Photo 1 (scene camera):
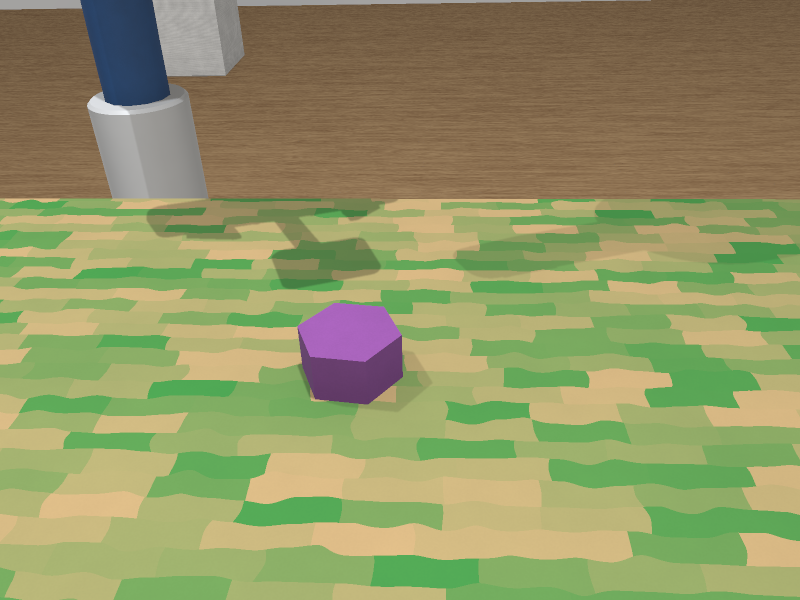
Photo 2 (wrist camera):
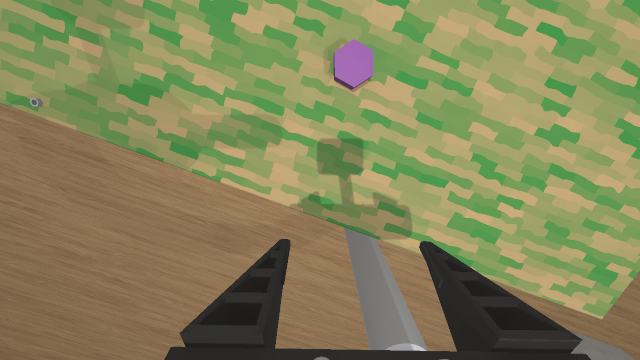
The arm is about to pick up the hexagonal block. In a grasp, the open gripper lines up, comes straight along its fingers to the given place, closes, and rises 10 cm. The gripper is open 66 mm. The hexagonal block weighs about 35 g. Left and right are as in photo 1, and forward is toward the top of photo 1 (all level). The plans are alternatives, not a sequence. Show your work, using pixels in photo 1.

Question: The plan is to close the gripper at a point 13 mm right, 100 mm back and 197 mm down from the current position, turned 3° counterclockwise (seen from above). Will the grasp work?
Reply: Open fingertips: (275, 352) and (402, 323)
Their height above the table: 4 mm
Way in: clear.
The fingers overlap it by 13 mm from their tips.
They meet a corner or a slope.
That's too steep for friction to hold.
Answer: No.

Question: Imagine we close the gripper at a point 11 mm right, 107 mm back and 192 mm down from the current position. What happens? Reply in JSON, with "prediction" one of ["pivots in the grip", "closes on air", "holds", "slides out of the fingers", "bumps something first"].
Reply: Open fingertips: (266, 351) and (398, 324)
Their height above the table: 10 mm
Way in: clear.
The fingers overlap it by 16 mm from their tips.
They meet a corner or a slope.
That's too steep for friction to hold.
Answer: {"prediction": "slides out of the fingers"}

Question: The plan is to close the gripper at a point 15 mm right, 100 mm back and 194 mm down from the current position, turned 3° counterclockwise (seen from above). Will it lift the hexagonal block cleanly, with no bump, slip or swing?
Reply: Open fingertips: (279, 346) and (406, 318)
Their height above the table: 7 mm
Way in: clear.
The fingers overlap it by 14 mm from their tips.
They meet a corner or a slope.
That's too steep for friction to hold.
Answer: No.

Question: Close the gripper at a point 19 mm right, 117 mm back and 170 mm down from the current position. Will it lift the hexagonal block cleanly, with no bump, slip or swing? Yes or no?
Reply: Open fingertips: (274, 326) and (414, 299)
Their height above the table: 31 mm
Way in: clear.
Between the pads: nothing. They close 6 mm short of it.
Answer: No
